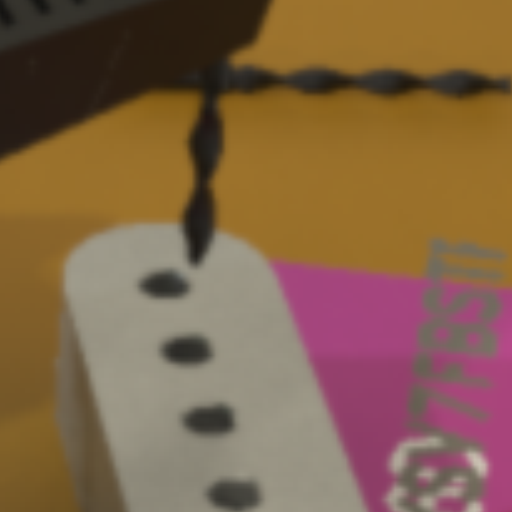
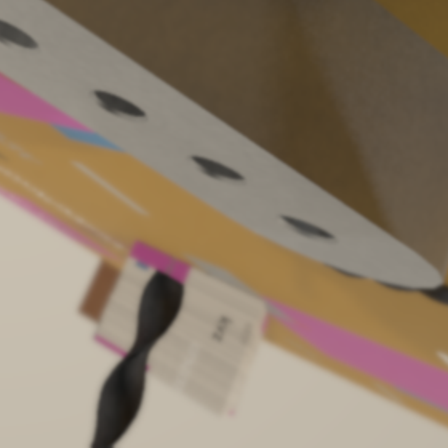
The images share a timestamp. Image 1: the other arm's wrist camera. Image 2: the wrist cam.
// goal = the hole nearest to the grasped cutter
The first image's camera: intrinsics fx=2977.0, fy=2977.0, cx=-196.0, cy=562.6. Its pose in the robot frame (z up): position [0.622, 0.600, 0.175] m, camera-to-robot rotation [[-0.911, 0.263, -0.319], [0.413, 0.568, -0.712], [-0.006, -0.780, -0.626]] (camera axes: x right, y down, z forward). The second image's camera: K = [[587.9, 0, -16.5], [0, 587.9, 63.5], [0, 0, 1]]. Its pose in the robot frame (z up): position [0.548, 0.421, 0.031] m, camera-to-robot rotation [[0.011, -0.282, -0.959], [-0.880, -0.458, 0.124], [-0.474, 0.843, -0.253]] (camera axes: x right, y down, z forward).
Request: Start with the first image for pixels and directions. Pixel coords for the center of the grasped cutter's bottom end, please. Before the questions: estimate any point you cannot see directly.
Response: (195, 257)
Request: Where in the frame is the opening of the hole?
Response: (186, 348)
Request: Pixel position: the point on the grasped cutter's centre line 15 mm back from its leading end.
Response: (208, 113)
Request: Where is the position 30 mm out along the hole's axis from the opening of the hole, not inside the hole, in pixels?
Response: (211, 65)
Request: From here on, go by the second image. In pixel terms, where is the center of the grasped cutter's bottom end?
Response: (171, 277)
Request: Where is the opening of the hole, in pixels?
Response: (215, 170)
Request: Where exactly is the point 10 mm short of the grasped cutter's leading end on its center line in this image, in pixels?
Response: (122, 394)
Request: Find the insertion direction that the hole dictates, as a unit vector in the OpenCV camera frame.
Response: [0.47, -0.84, 0.25]
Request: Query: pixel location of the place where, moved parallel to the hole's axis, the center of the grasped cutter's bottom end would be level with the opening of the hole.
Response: (215, 170)
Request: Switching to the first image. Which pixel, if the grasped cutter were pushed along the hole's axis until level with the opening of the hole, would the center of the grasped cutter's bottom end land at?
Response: (186, 348)
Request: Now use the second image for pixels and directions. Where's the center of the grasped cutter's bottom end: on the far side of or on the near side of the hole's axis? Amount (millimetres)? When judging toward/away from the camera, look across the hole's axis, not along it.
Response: 0 mm
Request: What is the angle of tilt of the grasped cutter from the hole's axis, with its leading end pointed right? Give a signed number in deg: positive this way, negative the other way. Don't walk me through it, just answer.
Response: 0
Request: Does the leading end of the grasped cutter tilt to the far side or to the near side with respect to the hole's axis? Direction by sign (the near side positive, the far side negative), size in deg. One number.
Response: 0
